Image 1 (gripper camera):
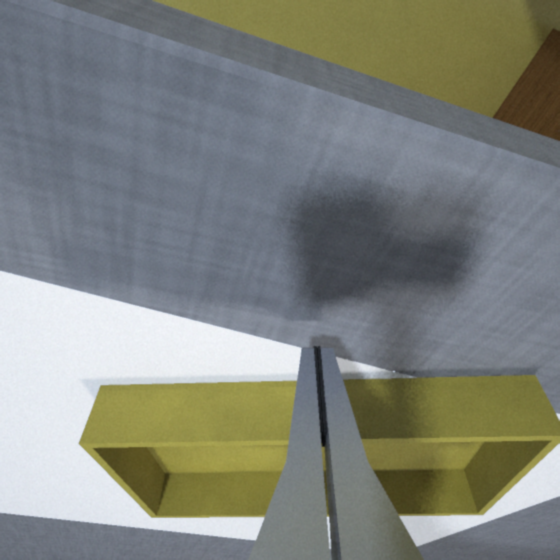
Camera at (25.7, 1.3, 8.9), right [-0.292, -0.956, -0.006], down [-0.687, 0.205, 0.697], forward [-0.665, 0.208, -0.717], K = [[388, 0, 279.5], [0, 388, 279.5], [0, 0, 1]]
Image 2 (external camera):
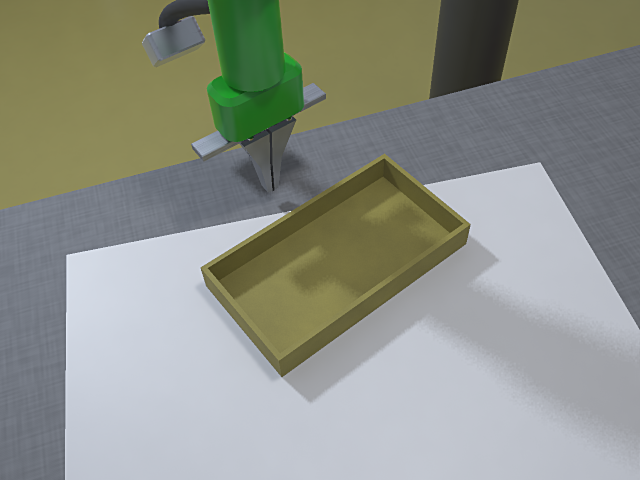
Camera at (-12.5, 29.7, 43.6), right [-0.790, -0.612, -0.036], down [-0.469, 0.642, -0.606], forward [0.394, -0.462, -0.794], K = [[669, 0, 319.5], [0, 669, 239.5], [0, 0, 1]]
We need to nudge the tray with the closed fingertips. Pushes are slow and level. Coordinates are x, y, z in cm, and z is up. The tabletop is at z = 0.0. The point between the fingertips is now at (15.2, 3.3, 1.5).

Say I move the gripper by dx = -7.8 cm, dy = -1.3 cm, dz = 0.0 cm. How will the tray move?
It slides, and turns clockwise by about 20° (seen from above).
